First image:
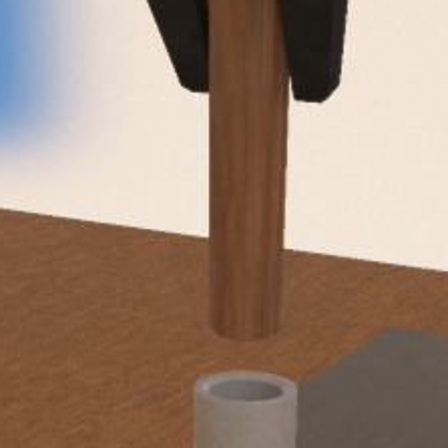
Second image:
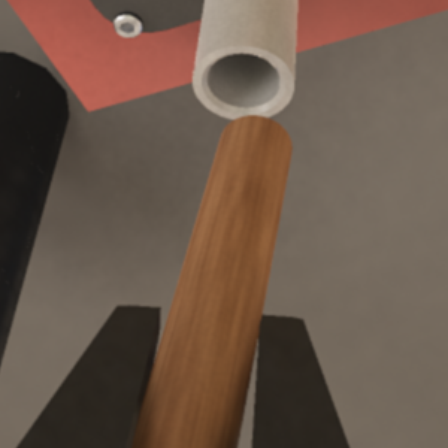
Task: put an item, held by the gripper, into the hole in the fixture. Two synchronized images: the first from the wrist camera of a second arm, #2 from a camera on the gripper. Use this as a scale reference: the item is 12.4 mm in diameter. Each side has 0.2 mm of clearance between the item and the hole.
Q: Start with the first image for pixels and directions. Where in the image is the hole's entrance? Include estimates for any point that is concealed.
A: [245, 387]
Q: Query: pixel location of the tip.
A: [245, 323]
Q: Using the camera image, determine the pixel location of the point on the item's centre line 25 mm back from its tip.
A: [247, 186]
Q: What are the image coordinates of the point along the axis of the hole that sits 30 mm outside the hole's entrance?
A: [250, 211]
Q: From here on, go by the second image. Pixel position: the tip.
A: [256, 145]
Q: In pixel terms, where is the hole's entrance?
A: [243, 84]
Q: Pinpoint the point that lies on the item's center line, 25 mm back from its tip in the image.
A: [233, 241]
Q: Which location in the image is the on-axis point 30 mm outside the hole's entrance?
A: [229, 218]
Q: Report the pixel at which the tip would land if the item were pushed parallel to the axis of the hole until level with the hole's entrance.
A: [259, 107]
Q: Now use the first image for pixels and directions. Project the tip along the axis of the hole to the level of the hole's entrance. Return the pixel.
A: [244, 375]
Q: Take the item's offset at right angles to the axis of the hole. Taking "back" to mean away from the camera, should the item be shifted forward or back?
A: forward
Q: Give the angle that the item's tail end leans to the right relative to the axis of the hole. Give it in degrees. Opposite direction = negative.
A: -1
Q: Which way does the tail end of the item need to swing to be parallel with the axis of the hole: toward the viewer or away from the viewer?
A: Away
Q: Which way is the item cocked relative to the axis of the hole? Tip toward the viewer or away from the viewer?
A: Away
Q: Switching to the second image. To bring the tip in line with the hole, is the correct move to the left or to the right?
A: Left
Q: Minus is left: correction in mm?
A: -3.1 mm
